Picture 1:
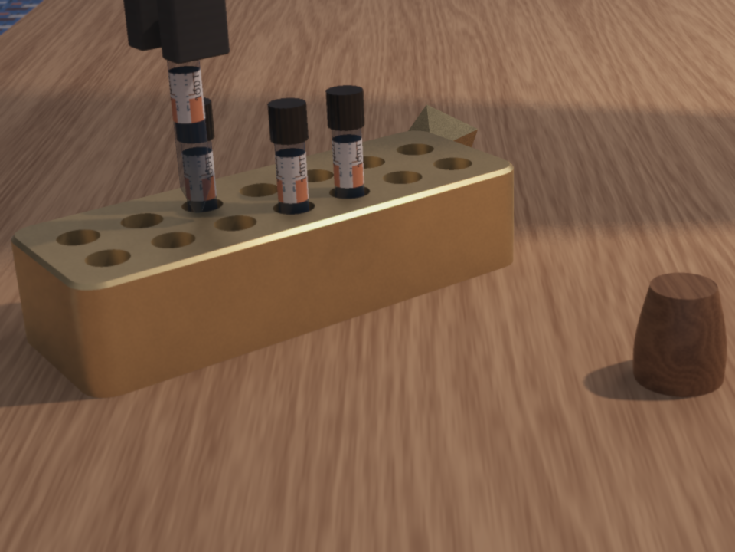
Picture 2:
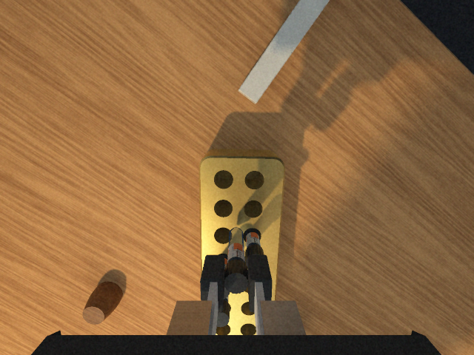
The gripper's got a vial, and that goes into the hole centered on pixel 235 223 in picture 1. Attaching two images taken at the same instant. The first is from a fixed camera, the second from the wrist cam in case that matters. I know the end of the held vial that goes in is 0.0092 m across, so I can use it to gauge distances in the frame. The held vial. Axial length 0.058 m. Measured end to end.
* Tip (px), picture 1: (198, 211)
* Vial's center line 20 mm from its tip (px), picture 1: (191, 147)
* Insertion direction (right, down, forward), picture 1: [0.04, 0.92, 0.40]
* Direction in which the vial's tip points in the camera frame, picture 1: [0.04, 0.92, 0.40]
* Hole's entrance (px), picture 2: (223, 235)
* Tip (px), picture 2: (236, 228)
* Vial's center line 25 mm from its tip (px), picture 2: (236, 246)
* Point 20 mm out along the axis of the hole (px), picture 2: (221, 250)
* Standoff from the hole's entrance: 0.3 cm
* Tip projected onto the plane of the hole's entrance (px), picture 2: (236, 226)
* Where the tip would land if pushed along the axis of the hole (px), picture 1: (199, 220)

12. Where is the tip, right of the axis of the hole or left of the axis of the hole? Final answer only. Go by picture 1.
Left

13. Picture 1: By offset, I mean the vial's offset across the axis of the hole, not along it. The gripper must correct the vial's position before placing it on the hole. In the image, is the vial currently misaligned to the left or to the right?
To the left

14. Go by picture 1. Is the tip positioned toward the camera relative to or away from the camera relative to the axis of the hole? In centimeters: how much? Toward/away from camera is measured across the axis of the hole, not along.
0.5 cm away

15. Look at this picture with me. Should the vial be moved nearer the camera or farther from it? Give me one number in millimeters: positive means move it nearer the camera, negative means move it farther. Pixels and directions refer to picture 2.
-8 mm

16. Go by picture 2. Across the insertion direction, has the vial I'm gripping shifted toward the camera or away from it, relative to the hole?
It has shifted toward the camera.
